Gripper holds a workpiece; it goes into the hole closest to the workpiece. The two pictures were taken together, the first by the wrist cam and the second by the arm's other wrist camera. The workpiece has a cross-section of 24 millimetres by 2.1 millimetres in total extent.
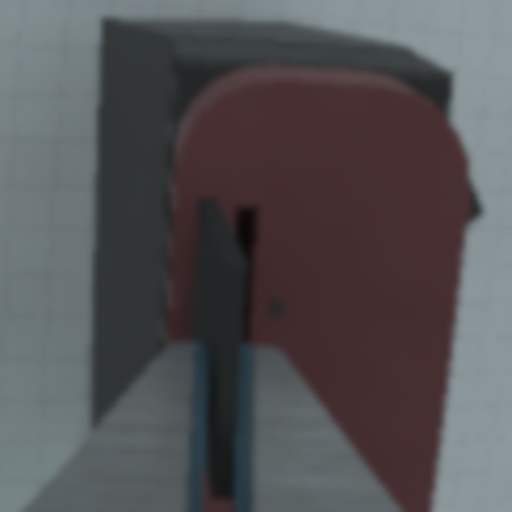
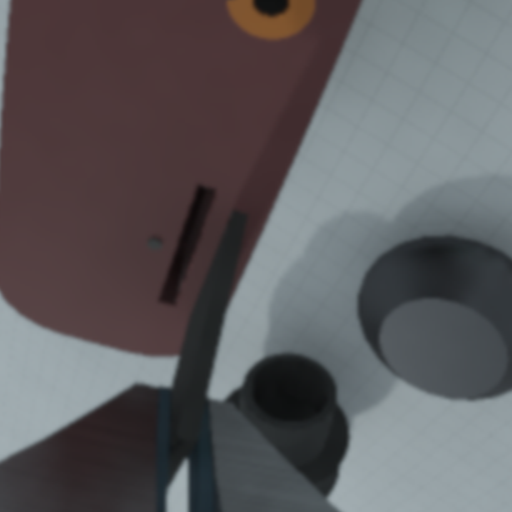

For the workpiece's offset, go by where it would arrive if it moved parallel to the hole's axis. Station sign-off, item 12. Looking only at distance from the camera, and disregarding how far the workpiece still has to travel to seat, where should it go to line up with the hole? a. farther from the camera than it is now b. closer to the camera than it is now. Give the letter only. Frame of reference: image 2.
b

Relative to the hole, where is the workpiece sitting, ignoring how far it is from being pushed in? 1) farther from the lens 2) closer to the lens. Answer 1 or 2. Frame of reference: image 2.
1

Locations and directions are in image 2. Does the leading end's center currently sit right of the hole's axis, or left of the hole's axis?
Right

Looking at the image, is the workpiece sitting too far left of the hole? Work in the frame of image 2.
No

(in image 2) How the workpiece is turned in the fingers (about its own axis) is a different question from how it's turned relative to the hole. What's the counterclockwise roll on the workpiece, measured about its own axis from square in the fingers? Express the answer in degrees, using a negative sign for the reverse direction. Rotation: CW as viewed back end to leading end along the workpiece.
0

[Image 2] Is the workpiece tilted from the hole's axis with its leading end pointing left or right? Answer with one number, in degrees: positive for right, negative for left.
3

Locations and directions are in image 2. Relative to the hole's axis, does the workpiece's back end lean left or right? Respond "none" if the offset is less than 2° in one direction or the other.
Left
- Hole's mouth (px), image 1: [241, 306]
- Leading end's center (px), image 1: [202, 295]
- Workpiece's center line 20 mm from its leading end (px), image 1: [217, 346]
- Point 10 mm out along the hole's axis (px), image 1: [245, 332]
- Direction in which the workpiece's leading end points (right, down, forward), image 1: [-0.09, -0.30, 0.95]
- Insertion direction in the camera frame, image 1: [-0.03, -0.32, 0.95]
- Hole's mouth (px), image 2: [185, 251]
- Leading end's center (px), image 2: [216, 268]
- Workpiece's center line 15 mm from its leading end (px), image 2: [194, 359]
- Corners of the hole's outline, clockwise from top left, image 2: [197, 185], [216, 190], [175, 305], [158, 301]
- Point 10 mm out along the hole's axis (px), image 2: [173, 309]
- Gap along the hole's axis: 0.5 mm
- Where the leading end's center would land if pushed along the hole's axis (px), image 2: [217, 266]
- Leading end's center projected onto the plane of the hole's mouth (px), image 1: [202, 294]

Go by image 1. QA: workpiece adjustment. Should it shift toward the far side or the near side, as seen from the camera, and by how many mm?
Far side, 2.1 mm

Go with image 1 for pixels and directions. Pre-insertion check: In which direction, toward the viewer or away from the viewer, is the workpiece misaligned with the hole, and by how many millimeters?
Toward the viewer, 2.1 mm
